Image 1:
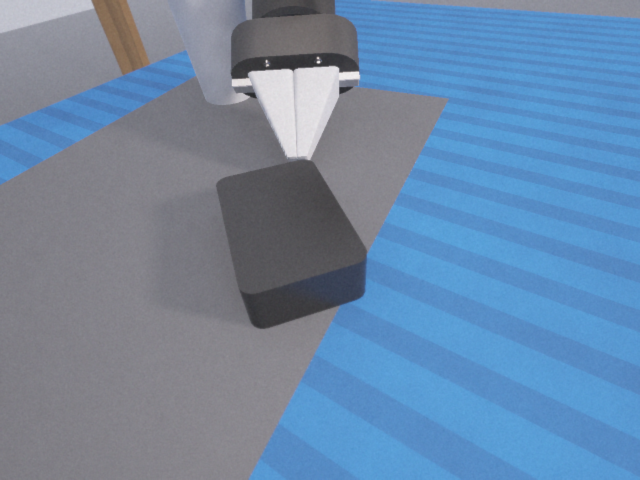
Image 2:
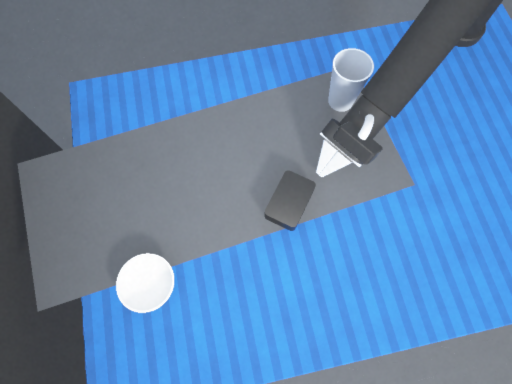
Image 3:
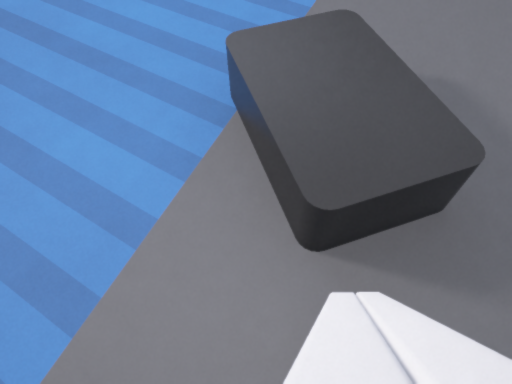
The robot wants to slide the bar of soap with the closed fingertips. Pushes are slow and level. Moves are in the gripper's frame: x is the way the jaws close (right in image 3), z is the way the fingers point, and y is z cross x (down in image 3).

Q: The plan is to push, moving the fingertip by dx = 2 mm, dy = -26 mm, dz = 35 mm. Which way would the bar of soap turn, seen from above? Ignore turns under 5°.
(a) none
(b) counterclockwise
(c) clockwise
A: a

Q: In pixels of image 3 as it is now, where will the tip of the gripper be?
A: [338, 181]
